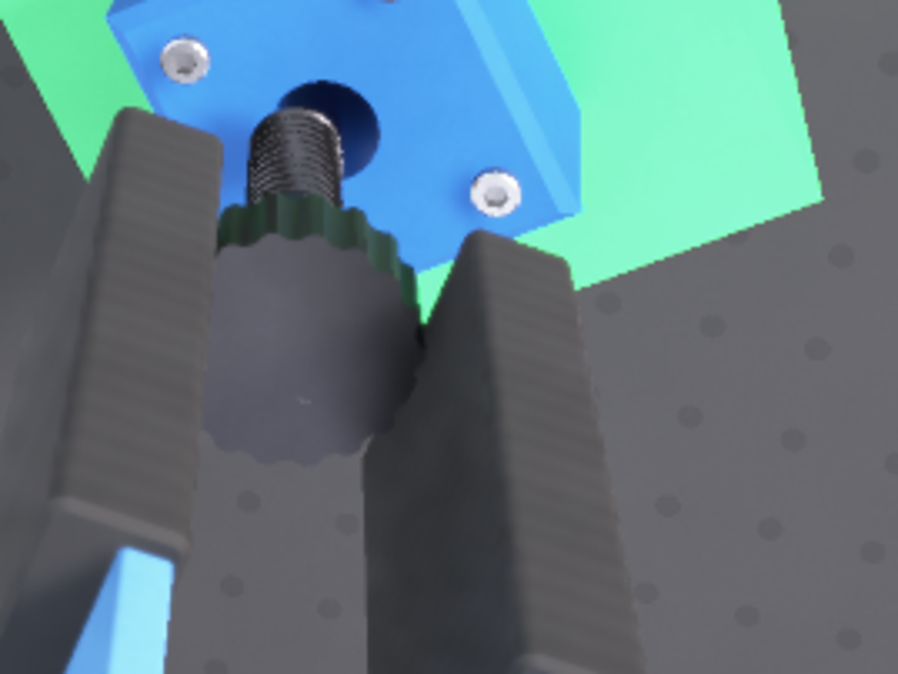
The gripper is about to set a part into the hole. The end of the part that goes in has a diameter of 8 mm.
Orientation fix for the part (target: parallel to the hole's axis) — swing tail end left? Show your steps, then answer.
Tip at (295, 146)
20 mm back along its center line: (292, 284)
If it were straight, that would be at (263, 273)
The difference has a component of 30.1 px right
At about 13.37 px/mm, that's 30.1 / 13.37 = 2.3 mm
Its tail end leans asin(2.3 / 20) = 7° that way, so its tip points left
=> yes
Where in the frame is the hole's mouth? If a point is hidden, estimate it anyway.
(325, 131)
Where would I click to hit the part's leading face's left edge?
(250, 138)
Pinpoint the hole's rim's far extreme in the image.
(313, 179)
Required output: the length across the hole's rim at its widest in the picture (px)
110
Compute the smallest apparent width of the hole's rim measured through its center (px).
100
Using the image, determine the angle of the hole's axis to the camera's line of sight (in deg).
28
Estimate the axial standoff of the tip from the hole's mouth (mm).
4.4
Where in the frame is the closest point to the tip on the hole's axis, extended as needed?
(319, 155)
